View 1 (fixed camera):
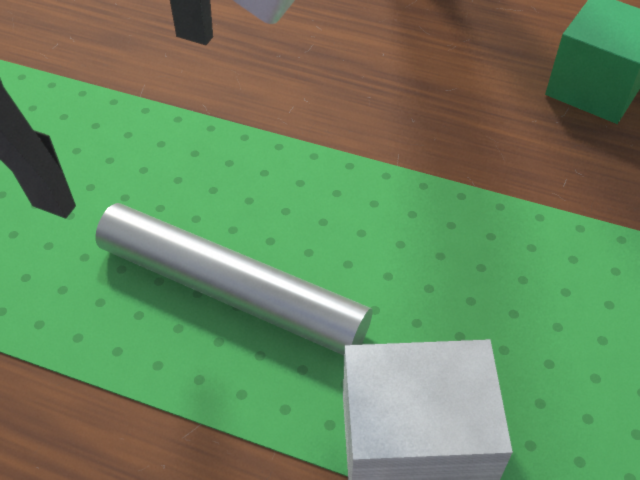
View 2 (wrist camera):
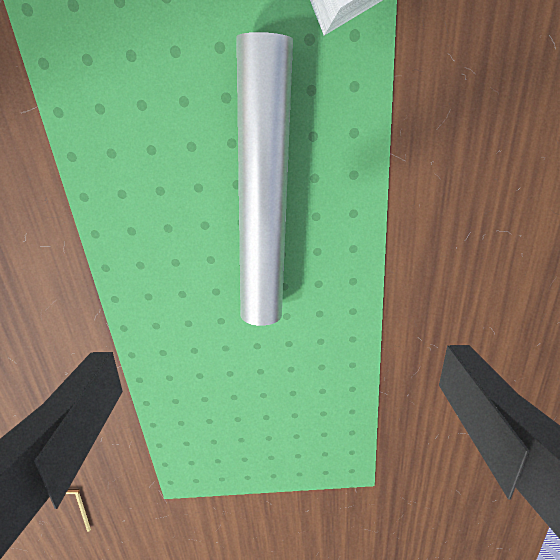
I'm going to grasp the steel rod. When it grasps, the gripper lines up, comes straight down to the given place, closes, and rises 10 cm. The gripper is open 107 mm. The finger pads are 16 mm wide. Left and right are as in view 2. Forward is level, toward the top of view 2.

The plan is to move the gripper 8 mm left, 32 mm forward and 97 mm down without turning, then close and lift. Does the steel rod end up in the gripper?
No.

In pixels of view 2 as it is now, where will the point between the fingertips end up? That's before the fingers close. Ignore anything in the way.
(263, 205)

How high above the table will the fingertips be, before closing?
35 mm
